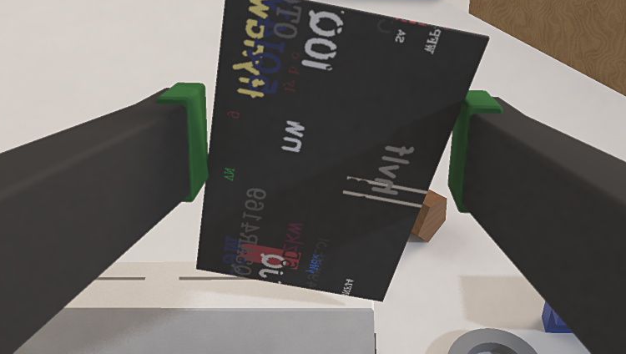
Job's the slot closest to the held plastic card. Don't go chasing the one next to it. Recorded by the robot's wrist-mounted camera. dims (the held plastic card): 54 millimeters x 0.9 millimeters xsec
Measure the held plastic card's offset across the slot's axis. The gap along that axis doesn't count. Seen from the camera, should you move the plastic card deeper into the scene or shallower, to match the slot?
Deeper

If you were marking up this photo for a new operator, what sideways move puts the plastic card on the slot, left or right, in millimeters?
Left, 8.1 mm

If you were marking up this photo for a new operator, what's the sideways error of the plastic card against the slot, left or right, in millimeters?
Right, 8.1 mm

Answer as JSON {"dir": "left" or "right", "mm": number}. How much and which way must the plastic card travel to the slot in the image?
{"dir": "left", "mm": 8.1}

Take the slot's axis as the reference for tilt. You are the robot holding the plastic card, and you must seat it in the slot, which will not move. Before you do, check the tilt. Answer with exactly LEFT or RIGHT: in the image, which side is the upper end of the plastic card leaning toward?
RIGHT

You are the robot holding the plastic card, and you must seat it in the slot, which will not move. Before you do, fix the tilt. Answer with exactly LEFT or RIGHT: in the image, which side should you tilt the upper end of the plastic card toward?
LEFT

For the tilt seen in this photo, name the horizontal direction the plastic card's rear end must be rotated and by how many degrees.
Left, 15°

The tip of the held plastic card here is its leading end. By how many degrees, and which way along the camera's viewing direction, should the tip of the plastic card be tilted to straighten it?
3° toward the camera

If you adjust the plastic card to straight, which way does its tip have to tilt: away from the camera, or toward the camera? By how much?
Toward the camera, 3 degrees
